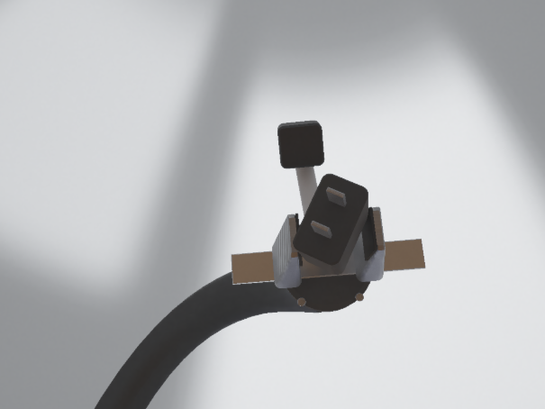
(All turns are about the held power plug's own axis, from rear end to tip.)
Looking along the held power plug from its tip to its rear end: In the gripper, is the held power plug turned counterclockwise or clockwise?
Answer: Clockwise
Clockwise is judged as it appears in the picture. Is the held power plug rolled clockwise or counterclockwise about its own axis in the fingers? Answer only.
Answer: Clockwise
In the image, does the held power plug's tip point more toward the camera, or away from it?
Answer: Toward
